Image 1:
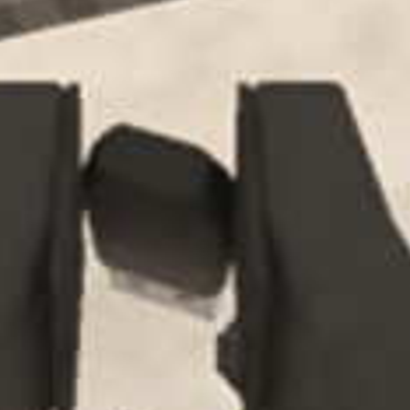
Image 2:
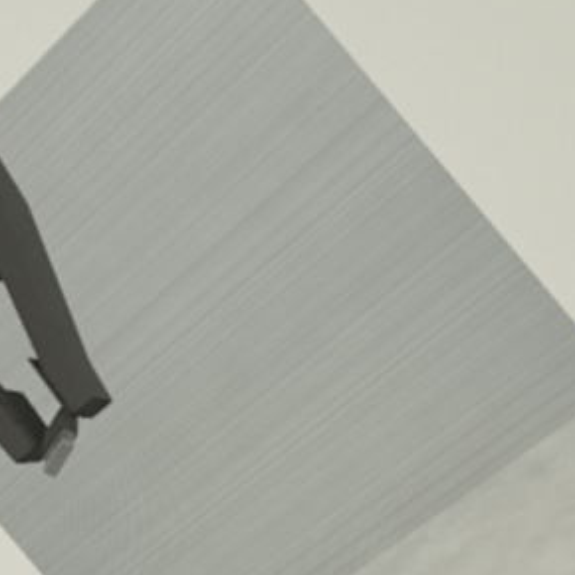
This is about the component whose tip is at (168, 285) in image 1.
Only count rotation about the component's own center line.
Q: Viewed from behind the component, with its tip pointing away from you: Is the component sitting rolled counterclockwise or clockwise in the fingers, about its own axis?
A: clockwise
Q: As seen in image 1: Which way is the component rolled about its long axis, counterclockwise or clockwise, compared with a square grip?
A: clockwise
